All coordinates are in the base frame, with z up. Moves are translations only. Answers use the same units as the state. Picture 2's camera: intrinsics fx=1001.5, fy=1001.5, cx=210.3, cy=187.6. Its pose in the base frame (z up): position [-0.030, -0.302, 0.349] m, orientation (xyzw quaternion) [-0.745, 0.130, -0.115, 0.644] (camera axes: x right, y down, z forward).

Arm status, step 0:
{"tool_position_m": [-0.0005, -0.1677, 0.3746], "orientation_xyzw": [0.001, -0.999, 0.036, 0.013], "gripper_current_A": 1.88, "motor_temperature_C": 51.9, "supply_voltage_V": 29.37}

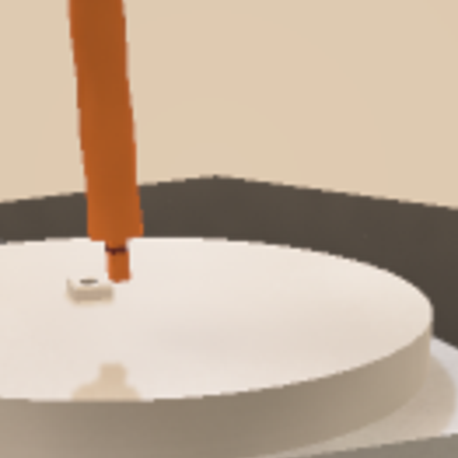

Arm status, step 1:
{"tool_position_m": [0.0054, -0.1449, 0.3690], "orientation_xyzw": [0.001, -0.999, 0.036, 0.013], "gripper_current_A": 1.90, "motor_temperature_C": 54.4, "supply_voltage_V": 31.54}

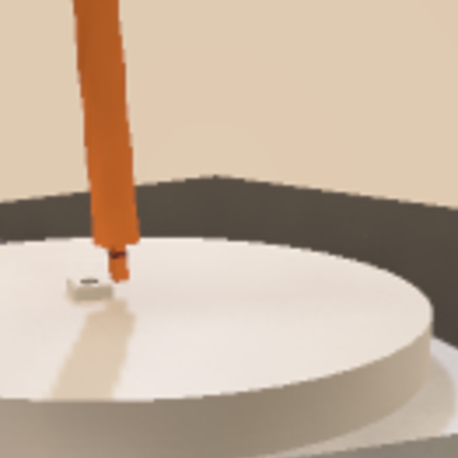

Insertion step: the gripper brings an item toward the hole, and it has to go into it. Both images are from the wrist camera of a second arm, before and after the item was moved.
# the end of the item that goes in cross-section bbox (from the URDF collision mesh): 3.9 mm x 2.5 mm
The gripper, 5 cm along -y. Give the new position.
[0.0054, -0.1949, 0.3690]
